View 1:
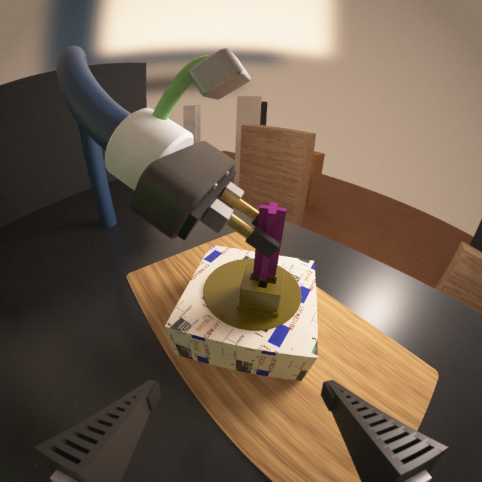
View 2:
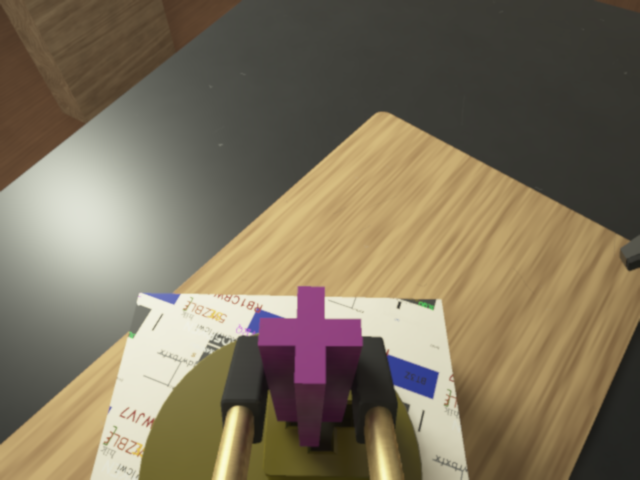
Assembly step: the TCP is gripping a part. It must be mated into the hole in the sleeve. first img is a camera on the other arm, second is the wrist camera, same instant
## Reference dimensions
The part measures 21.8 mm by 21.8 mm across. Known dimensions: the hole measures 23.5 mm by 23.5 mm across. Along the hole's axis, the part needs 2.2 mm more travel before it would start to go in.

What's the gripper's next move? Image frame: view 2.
Shift the part 4.6 mm right. Then slide it straight in.
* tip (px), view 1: x=264, y=273
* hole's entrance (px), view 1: x=263, y=278
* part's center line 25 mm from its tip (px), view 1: x=267, y=253
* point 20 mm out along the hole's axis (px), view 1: x=265, y=262
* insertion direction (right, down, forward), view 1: [-0.04, 0.83, 0.55]
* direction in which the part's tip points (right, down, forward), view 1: [-0.04, 0.83, 0.55]
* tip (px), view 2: x=309, y=412
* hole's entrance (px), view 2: x=322, y=414
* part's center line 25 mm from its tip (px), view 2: x=309, y=391
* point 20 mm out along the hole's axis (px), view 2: x=324, y=399
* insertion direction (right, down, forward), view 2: [-0.03, 0.55, 0.83]
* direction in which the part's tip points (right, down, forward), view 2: [-0.03, 0.55, 0.83]
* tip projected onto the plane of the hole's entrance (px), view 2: x=309, y=413
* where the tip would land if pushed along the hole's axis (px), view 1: x=264, y=275
